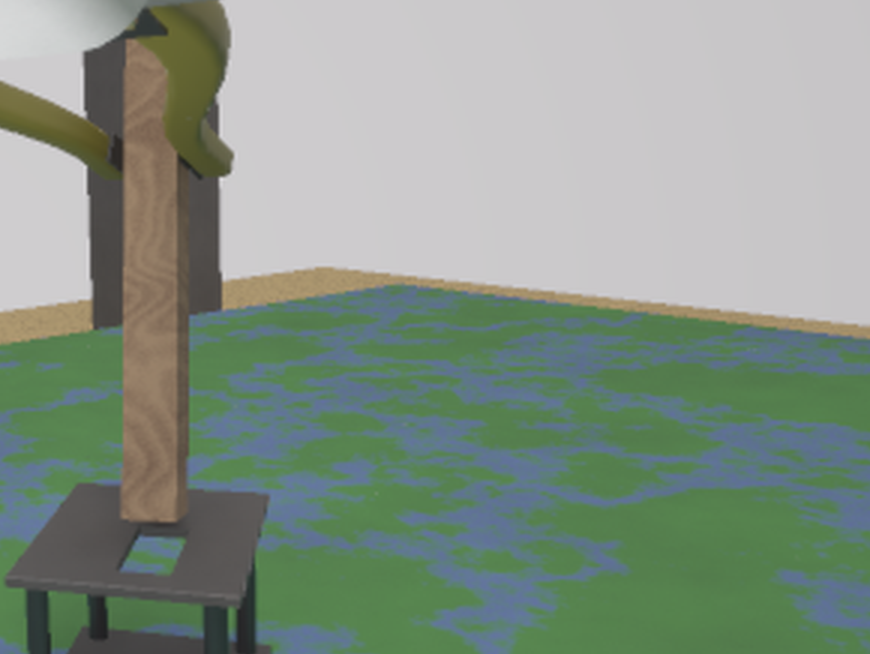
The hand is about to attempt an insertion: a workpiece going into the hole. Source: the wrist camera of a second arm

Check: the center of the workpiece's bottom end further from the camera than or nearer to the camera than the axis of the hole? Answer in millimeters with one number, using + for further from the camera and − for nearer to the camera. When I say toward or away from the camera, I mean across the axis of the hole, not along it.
6.5
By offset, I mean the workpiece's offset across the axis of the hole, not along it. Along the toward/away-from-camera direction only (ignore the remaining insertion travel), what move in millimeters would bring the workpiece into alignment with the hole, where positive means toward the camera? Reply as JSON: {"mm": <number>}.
{"mm": 6.5}
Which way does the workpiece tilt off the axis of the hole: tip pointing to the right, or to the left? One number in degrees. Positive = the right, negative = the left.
-2
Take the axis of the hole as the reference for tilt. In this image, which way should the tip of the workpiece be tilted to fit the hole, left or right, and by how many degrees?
Right, 2 degrees
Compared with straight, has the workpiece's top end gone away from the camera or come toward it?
Away
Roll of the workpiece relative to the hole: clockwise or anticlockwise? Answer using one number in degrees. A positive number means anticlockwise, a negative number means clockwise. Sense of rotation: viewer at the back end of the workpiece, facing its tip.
3
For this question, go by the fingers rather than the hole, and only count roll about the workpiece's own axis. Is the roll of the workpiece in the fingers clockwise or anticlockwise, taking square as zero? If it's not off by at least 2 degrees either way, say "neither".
anticlockwise
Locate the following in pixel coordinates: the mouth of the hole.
(153,549)
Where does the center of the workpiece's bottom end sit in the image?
(156,515)
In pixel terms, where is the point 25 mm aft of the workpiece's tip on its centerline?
(156,403)
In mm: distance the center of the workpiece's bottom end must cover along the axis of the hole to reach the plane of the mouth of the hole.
5.6 mm
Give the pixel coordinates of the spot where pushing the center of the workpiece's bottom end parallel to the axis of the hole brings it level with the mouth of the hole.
(156,539)
